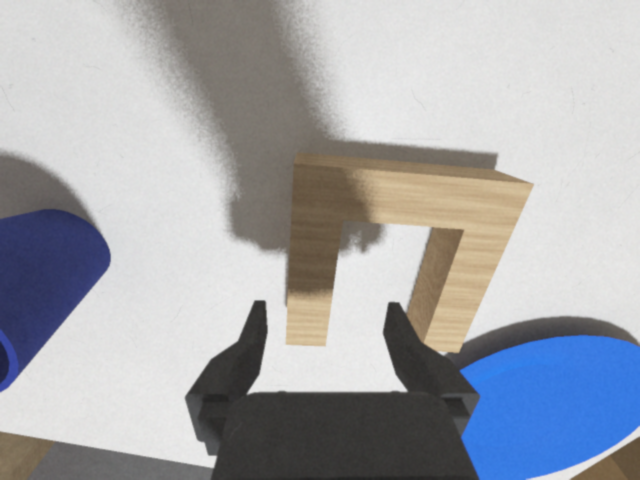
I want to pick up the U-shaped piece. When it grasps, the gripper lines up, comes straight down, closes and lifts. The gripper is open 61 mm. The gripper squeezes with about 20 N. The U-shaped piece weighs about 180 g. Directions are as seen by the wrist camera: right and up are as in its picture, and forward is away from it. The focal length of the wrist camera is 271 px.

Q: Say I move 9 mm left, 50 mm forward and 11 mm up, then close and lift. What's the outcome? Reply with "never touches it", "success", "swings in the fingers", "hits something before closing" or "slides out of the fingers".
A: success

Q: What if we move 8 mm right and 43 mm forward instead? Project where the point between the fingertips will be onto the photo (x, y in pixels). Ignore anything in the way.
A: (337, 299)

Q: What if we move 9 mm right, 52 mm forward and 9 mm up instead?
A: (337, 284)

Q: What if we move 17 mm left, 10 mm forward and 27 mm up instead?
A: (295, 263)

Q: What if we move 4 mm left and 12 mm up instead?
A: (319, 294)

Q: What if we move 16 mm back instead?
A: (327, 327)

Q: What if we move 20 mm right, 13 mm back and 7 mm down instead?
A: (370, 340)

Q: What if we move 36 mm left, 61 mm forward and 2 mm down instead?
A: (276, 297)
